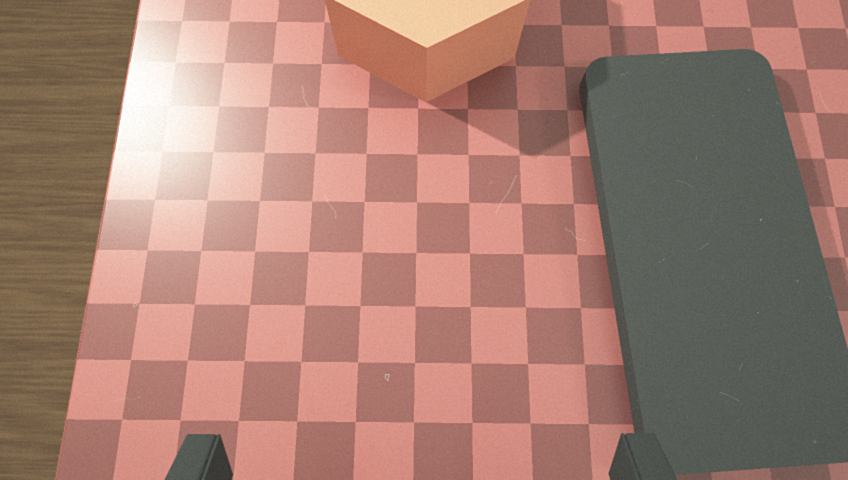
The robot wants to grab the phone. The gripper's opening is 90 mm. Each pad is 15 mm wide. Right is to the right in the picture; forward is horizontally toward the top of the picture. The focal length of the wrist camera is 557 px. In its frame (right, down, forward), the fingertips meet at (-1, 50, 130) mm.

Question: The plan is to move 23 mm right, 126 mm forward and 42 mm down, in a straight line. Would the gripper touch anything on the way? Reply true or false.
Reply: false

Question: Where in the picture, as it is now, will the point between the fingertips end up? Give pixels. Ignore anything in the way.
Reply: (483, 78)

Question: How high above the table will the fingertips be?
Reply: 24 mm
